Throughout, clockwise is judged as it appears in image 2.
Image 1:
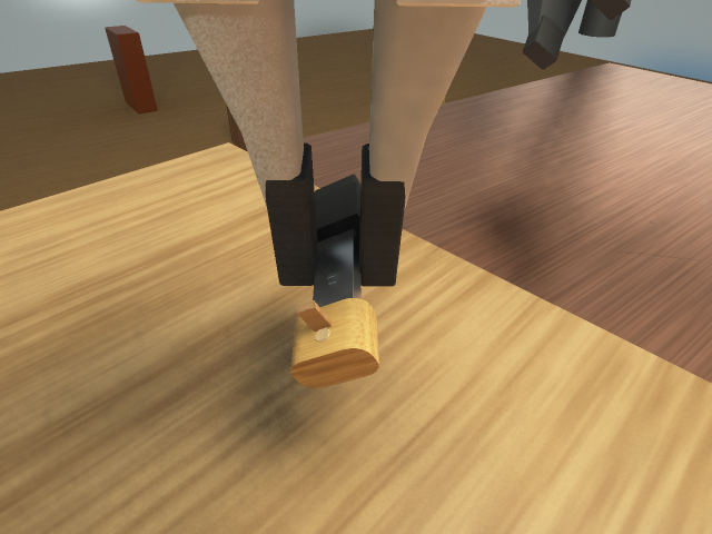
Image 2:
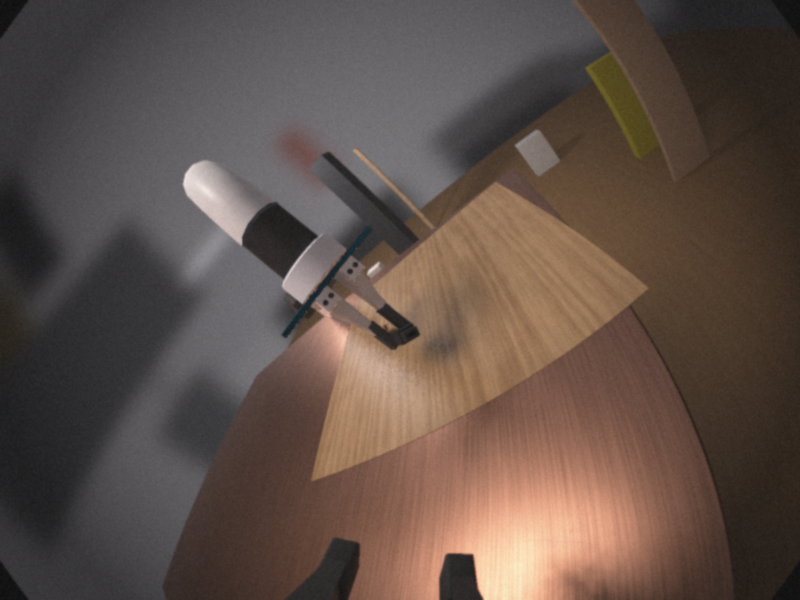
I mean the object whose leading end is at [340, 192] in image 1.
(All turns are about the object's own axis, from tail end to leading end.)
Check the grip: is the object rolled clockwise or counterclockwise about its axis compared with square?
clockwise
